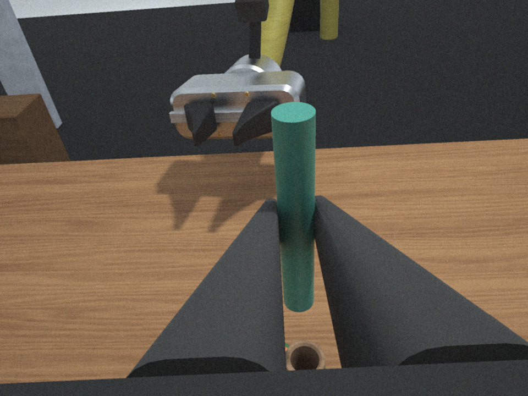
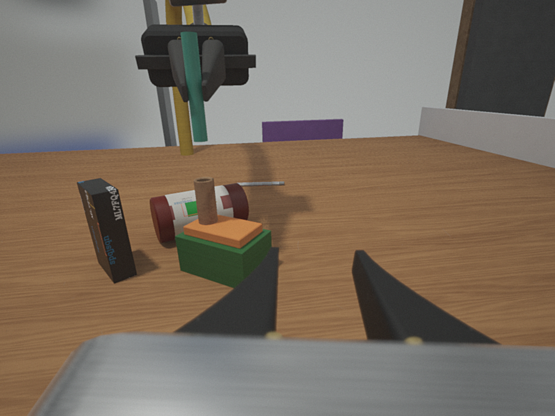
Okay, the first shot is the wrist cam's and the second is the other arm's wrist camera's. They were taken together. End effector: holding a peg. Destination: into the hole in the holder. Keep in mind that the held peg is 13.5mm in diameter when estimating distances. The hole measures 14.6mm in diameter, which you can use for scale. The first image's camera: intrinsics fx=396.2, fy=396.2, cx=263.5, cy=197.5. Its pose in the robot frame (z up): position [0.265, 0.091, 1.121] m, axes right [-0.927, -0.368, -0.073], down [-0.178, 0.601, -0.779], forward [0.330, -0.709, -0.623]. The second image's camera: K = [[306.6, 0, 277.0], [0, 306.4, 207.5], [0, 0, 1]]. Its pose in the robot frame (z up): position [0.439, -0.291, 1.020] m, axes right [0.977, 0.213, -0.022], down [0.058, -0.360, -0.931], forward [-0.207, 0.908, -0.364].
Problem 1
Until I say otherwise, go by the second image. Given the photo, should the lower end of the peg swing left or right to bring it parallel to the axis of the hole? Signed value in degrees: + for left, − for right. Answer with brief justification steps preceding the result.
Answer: Lower end at x=200, y=141
50 mm back along its center line: x=194, y=85
If it were straight, that would be at x=194, y=85
The difference has a component of 0.0 px right
At about 1.13 px/mm, that's 0.0 / 1.13 = 0.0 mm
Its upper end leans asin(0.0 / 50) = 0° that way
So: 0
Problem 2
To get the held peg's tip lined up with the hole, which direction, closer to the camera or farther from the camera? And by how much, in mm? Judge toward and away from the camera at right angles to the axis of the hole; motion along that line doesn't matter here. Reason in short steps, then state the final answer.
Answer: The second image: lower end at x=200, y=141, hole at x=203, y=179
The first image: lower end at x=298, y=299, hole at x=304, y=358
Let g be the gap along the axis, d the offset away from the second image's camera, and s the offset to the right in the second image
s ≈ 1.4 mm
In the second image it looks 36.9 mm out along the axis: 0.96 g + 0.26 d = 36.9
In the first image it looks 24.3 mm out along the axis: 0.49 g - 0.86 d - 0.13 s = 24.3
Solving: g = 40.0 mm, d = -5.7 mm
So: 5.7 mm farther
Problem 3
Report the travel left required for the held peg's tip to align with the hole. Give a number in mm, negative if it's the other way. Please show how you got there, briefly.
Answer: Lower end at x=200, y=141, hole at x=203, y=179
Gap along the axis ≈ 39.9 mm
Pushed straight in, it lands at x=205, y=180
Its miss has a component of 1.4 px right
Scale that way ≈ 1.0 px/mm
Offset = 1.4 / 1.0 = 1.4 mm
So: 1.4
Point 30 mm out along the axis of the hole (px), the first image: x=304, y=323
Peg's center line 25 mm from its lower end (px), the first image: x=297, y=261
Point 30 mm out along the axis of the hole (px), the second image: x=200, y=150
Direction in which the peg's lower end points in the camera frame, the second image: [0.02, 0.93, 0.36]
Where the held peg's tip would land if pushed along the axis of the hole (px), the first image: x=300, y=347
